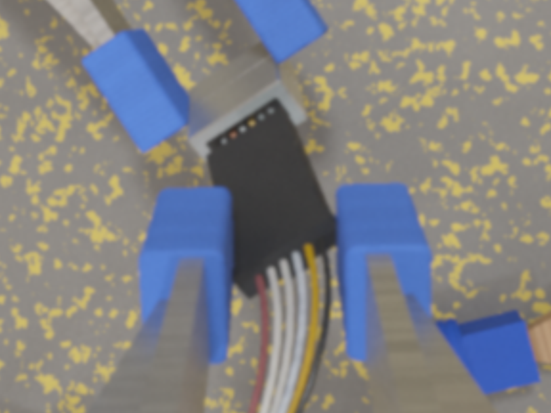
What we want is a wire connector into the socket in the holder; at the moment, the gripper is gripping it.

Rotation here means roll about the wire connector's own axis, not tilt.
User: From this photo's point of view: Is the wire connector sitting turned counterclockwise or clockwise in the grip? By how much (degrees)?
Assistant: 30.3° counterclockwise
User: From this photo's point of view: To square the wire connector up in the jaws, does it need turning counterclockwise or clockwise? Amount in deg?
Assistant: 30.3° clockwise
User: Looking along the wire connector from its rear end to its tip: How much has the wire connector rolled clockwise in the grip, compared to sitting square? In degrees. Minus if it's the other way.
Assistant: -30.3
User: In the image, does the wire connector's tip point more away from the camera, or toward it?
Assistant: away
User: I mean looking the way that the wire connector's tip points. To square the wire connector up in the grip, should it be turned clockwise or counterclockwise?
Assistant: clockwise
